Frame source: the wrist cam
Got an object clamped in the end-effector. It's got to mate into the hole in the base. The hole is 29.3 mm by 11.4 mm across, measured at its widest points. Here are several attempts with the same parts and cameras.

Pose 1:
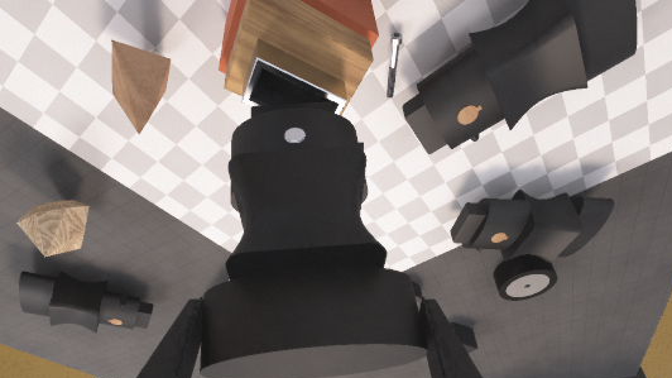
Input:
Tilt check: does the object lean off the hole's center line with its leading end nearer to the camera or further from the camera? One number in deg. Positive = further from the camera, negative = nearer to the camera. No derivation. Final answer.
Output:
-1.3
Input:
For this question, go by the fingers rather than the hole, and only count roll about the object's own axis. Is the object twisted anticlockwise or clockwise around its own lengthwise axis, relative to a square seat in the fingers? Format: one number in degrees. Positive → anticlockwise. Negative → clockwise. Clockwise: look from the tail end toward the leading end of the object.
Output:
-0.1
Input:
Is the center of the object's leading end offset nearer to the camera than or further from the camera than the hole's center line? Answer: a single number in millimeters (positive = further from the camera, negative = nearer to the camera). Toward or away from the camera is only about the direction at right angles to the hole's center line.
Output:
+2.0
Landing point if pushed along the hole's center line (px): (292, 107)

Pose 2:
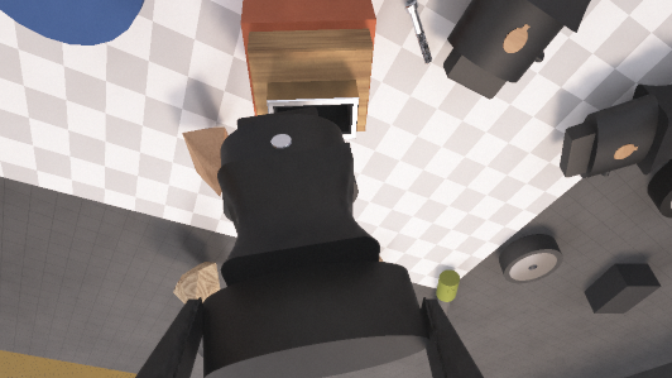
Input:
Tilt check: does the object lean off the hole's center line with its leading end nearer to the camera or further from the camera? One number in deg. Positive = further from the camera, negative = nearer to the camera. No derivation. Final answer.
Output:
-0.4
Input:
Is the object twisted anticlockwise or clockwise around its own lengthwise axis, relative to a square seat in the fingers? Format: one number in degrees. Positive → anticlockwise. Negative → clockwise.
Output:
+3.4
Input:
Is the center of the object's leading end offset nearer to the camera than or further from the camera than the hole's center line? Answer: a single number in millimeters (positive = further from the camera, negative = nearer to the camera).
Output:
-5.2
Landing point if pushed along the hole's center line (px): (278, 108)

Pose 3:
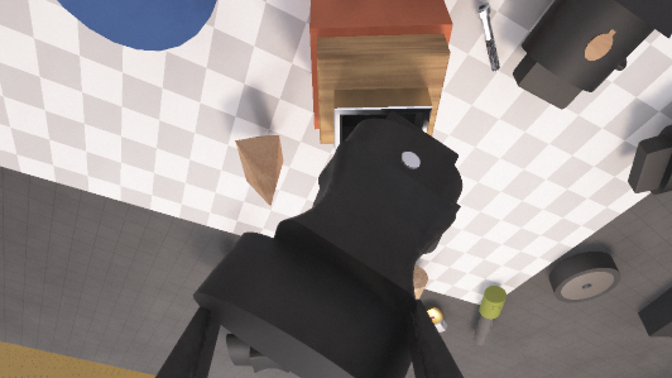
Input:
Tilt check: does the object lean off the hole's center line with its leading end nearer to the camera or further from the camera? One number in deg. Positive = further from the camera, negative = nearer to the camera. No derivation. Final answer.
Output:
+8.5
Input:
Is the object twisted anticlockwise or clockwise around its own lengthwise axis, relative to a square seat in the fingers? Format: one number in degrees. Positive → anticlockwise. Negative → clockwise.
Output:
-19.1
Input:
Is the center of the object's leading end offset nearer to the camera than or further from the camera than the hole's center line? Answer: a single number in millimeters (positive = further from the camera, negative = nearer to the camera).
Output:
+4.3
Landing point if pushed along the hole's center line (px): (416, 131)
